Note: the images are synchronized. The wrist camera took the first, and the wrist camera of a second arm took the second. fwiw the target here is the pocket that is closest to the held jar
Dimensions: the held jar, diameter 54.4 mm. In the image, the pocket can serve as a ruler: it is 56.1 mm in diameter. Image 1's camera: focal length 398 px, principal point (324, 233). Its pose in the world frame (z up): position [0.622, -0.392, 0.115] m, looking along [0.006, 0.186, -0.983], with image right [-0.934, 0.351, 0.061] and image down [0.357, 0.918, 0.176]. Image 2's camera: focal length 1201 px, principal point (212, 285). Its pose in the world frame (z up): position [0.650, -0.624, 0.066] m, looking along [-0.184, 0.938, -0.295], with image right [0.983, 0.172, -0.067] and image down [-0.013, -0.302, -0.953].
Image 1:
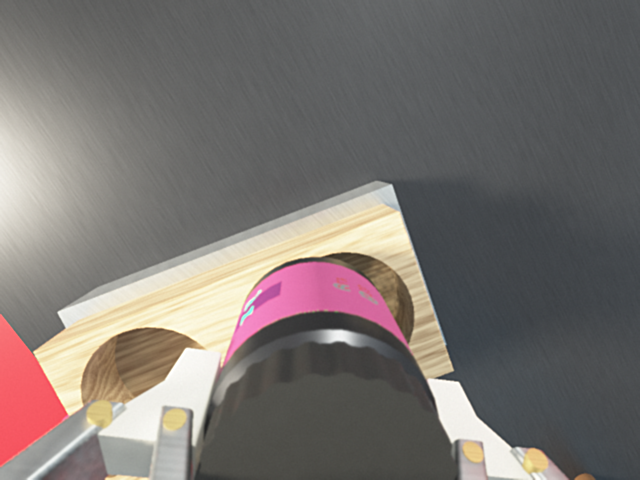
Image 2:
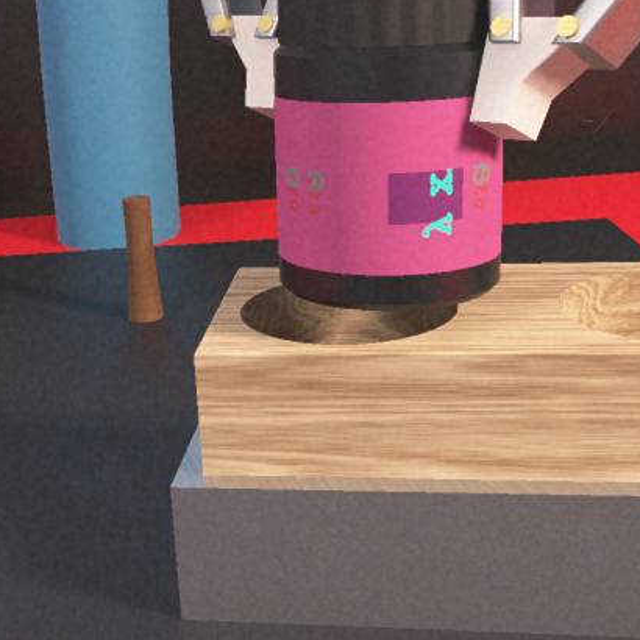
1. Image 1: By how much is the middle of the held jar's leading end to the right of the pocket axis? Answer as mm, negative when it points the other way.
-12
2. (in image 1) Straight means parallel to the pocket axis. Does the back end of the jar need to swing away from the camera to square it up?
No
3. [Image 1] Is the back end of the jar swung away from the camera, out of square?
Yes
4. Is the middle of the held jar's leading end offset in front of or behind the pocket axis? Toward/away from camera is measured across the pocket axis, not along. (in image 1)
in front
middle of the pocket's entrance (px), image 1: (344, 321)
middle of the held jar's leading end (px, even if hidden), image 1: (313, 325)
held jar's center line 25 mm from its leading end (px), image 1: (317, 361)
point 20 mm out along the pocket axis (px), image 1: (351, 343)
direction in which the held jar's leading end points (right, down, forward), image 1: [-0.06, -0.23, 0.97]
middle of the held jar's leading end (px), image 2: (388, 283)
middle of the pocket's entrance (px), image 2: (348, 307)
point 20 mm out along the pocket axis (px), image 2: (345, 232)
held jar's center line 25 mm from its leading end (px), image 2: (388, 184)
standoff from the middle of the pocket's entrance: 8 mm
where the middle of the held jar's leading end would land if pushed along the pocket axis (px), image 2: (389, 315)
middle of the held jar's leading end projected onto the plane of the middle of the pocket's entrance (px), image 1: (313, 316)
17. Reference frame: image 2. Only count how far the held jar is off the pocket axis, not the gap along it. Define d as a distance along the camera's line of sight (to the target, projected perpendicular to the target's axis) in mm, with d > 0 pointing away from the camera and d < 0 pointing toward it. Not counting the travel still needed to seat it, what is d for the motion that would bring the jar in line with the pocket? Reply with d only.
7
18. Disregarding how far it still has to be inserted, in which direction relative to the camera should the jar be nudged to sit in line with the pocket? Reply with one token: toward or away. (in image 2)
away
